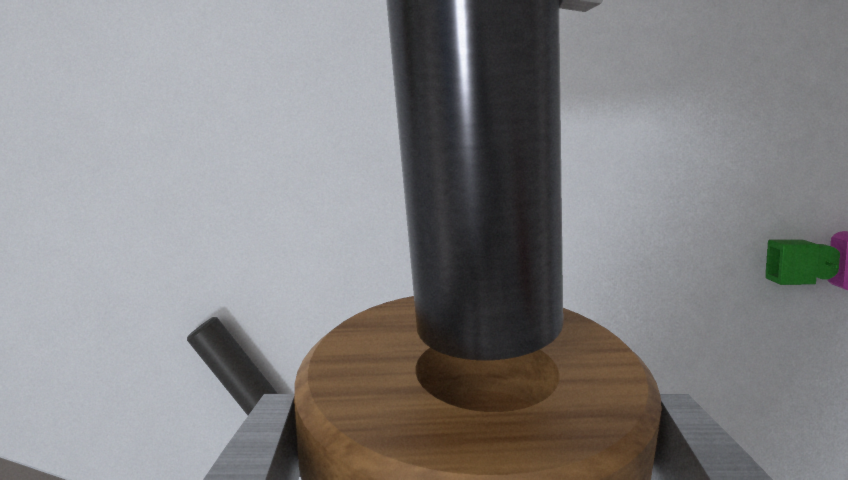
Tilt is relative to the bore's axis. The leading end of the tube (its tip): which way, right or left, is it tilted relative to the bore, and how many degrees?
Right, 5°

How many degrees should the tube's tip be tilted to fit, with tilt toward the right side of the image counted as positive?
-5°

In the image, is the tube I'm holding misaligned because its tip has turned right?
Yes
